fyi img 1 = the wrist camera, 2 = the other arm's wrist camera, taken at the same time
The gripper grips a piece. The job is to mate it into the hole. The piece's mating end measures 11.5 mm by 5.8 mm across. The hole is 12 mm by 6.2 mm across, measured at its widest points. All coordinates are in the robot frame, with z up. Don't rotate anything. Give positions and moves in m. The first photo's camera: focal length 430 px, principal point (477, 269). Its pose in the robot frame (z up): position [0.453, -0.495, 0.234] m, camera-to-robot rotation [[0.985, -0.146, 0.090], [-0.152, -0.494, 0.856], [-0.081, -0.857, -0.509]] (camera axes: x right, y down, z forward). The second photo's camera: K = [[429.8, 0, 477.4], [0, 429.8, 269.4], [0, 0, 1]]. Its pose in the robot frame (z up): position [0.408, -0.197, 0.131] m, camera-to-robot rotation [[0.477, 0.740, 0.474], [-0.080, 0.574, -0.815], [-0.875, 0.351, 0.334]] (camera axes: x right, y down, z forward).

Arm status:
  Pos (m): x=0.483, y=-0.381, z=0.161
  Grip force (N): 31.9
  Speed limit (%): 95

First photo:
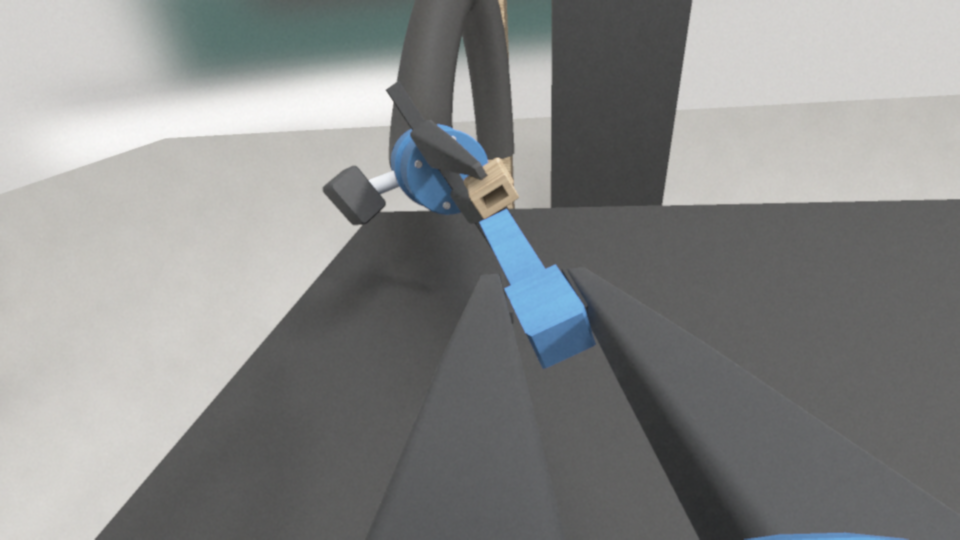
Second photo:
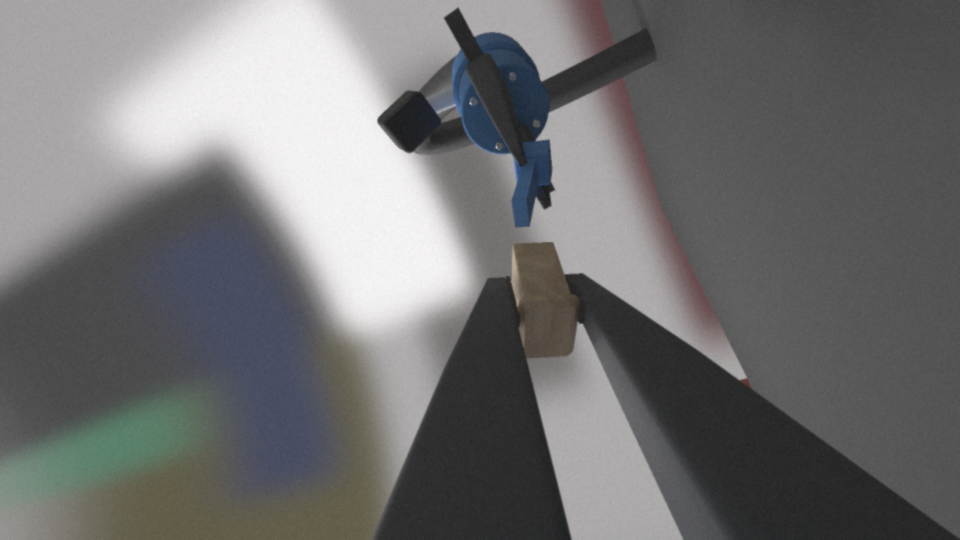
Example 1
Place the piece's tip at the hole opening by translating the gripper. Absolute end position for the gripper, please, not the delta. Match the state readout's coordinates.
x=0.488, y=-0.351, z=0.159
